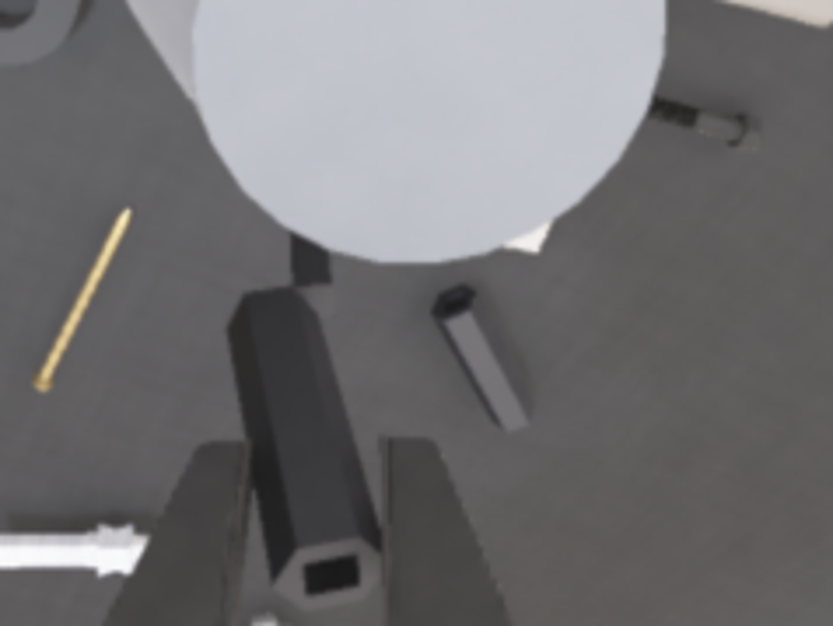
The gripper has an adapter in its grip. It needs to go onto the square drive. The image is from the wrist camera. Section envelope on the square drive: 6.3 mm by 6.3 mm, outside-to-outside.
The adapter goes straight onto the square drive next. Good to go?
Not yet. Tilt the adapter's tail end 8° left, pivoting on its leading end. Shift the adapter 7 mm right and 1 mm away from the camera. Then slide it straight on.
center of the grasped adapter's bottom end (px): (271, 319)
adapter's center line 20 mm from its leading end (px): (292, 408)
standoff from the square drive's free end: 5 mm
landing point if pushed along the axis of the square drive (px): (271, 300)
